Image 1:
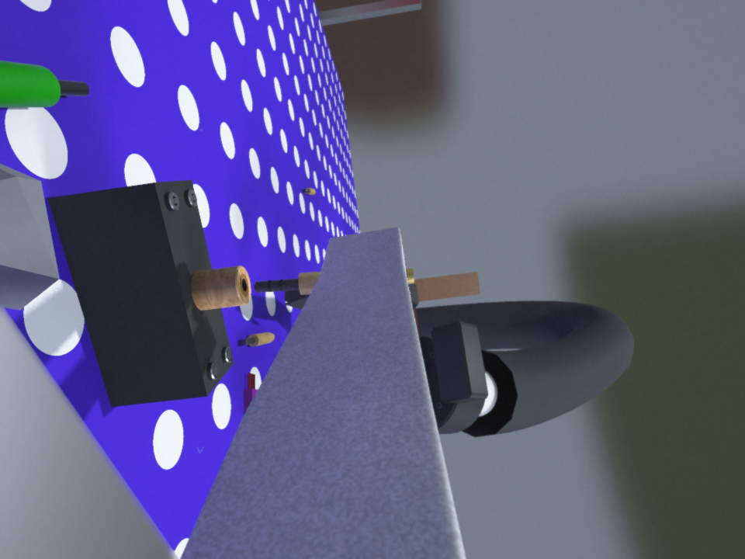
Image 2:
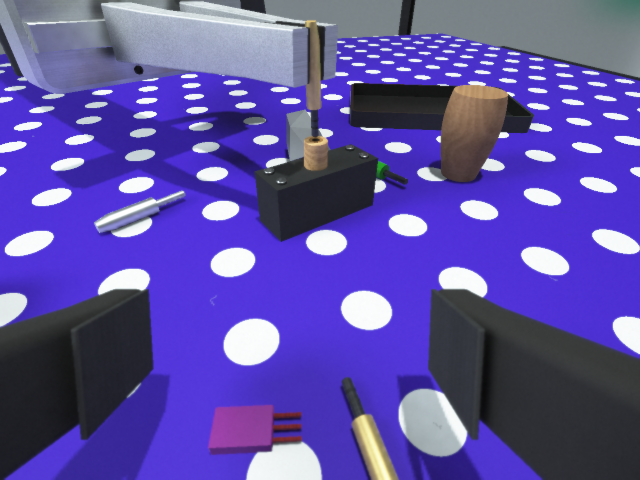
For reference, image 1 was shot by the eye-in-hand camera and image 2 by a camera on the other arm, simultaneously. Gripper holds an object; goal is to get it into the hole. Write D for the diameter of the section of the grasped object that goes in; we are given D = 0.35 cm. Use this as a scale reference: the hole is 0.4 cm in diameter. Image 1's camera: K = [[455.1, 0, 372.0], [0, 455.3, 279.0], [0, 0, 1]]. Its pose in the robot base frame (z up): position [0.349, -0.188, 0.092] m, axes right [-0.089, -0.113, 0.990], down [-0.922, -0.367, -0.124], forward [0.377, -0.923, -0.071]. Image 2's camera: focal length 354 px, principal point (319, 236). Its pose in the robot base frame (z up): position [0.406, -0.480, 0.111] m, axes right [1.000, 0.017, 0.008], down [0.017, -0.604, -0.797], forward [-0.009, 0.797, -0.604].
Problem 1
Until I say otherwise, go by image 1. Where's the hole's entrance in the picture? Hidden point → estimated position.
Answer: (244, 285)

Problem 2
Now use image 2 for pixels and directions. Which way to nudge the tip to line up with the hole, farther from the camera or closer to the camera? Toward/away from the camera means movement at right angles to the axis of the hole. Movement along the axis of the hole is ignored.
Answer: Farther

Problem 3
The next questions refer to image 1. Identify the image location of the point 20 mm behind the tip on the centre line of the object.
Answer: (320, 282)

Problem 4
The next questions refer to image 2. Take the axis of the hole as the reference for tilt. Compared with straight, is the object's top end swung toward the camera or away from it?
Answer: The top end is swung toward the camera.

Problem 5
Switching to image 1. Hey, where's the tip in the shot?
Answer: (255, 287)

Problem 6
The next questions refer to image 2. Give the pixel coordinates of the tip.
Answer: (315, 136)

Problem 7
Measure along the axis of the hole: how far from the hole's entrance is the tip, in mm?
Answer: 2.7 mm

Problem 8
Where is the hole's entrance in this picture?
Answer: (315, 140)

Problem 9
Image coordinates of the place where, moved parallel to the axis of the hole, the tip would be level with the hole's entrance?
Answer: (315, 141)

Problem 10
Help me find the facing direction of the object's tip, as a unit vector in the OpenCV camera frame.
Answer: [0.03, 0.77, 0.64]

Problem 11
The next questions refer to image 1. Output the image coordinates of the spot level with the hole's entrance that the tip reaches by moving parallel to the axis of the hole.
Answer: (246, 288)

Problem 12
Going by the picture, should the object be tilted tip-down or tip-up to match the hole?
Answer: tip-down

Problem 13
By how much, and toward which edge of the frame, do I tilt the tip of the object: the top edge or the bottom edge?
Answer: 3° toward the bottom edge

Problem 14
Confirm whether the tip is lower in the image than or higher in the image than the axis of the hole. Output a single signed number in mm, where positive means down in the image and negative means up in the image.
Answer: 1.0

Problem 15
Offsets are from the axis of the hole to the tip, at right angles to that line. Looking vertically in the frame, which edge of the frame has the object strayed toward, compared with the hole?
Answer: The bottom edge
